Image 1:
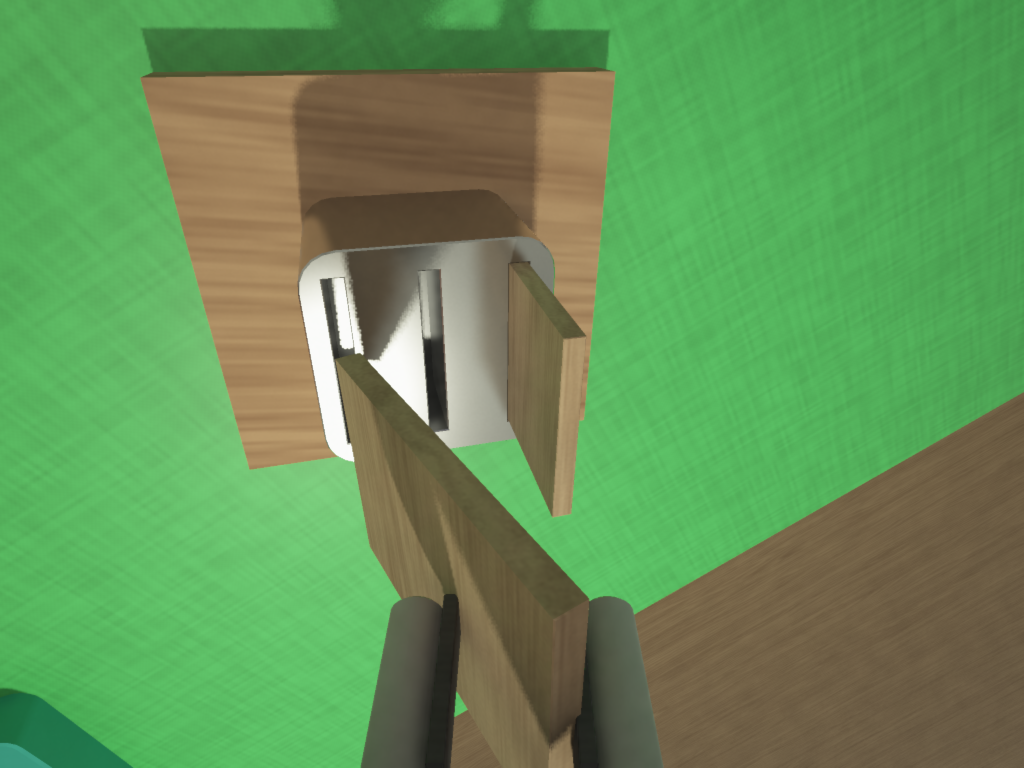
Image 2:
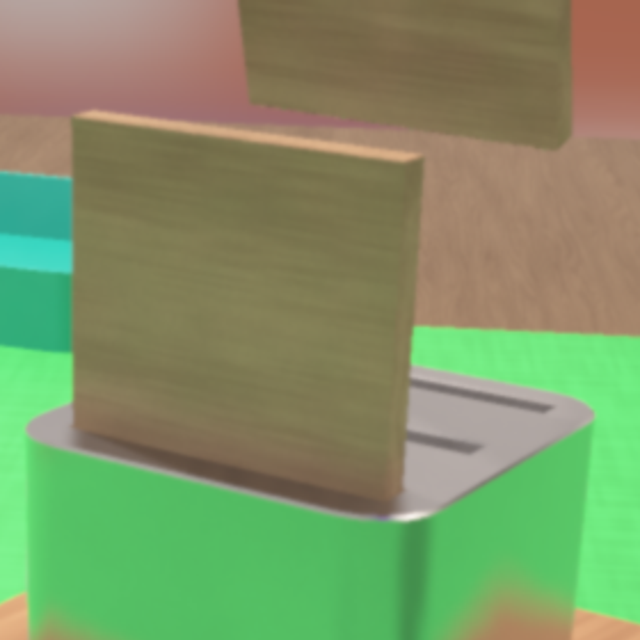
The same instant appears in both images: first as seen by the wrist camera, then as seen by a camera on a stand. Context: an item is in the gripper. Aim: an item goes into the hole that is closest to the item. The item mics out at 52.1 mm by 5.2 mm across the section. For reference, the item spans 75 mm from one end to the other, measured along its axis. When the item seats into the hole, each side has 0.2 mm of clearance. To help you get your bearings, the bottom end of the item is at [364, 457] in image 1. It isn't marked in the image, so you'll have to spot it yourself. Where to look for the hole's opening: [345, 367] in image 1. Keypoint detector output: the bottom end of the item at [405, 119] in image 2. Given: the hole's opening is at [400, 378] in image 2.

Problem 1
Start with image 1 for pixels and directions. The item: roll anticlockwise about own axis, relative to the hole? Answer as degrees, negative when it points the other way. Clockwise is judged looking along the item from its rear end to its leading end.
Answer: +0.9
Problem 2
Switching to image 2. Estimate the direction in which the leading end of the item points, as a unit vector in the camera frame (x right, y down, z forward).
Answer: [0.12, 0.77, 0.63]
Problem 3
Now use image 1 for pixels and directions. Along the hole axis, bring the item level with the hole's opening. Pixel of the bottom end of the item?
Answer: [356, 367]
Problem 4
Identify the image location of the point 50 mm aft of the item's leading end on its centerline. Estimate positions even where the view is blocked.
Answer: [475, 612]
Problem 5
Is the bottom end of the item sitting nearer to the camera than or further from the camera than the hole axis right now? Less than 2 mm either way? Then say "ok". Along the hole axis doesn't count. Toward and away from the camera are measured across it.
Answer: ok
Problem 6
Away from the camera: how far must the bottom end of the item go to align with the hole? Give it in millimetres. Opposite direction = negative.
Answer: -0.3
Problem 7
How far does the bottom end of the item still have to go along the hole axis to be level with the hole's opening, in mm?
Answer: 41.0 mm
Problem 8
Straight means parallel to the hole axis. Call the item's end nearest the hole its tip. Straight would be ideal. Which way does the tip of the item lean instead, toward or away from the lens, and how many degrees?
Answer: Away from the lens, 2.8°
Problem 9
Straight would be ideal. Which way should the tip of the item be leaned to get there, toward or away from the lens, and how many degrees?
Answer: Toward the lens, 2.8°
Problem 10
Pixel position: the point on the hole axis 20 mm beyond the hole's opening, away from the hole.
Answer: [348, 406]
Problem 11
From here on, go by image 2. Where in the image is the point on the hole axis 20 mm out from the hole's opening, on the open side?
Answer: [407, 254]
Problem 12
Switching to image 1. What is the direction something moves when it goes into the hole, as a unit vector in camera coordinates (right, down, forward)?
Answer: [-0.26, -0.51, 0.82]
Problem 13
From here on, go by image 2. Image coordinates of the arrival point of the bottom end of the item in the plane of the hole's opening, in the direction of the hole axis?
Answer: [389, 381]
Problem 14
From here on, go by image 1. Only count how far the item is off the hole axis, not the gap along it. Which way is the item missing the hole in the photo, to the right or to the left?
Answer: It's missing it to the right.
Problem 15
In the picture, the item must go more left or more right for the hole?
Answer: More left
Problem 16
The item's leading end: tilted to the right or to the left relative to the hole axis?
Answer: left
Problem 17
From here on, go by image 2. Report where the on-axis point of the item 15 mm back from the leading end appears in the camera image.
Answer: [399, 24]
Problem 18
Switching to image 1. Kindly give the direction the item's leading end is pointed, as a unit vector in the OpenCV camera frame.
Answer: [-0.54, -0.42, 0.73]
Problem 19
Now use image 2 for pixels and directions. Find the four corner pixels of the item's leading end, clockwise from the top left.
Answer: [249, 104], [266, 90], [572, 136], [557, 152]
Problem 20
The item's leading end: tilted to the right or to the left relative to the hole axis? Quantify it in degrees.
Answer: right, 6.6 deg
